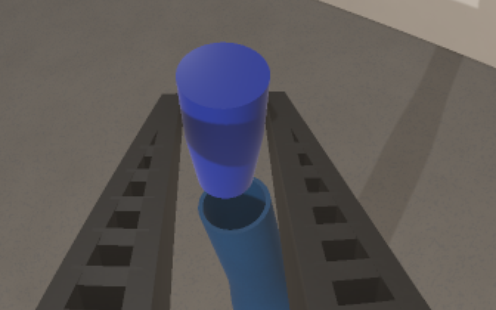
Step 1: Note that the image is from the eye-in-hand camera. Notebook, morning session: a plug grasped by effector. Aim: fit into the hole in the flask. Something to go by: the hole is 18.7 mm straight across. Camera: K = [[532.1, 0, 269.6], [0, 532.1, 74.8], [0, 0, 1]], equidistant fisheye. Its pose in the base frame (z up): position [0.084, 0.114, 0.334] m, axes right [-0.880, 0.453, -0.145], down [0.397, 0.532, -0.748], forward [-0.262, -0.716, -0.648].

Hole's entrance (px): (233, 203)
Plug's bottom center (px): (225, 175)
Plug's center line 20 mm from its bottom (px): (224, 124)
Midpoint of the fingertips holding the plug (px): (223, 106)
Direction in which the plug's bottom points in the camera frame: [-0.05, 0.71, 0.70]
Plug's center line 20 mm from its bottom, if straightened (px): (207, 120)
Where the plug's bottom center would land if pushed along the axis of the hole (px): (240, 219)

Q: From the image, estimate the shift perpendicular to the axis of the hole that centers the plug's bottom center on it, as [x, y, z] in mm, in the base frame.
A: [-0.8, -6.5, 0.0]

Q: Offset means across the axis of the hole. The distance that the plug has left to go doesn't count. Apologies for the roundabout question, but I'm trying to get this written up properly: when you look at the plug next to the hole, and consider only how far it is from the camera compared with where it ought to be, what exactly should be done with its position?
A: Move it farther from the camera

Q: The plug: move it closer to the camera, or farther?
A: Farther

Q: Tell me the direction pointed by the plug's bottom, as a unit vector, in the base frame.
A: [0.14, -0.14, -0.98]

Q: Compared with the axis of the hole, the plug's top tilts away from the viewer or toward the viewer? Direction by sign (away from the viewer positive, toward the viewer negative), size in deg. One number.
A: -7

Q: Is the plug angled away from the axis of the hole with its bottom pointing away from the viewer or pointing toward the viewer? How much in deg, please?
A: 7° away

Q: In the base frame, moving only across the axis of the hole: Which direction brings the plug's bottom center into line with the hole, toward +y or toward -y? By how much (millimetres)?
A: 6.5 mm -y

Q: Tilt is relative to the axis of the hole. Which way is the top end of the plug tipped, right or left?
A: It's tipped right.
